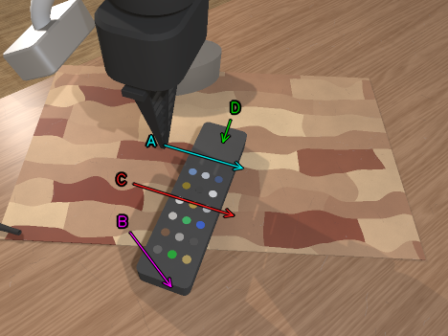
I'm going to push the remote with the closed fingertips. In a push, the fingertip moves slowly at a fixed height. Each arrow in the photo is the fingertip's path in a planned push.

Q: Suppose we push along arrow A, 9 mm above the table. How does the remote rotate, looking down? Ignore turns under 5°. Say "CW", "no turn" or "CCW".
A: CW
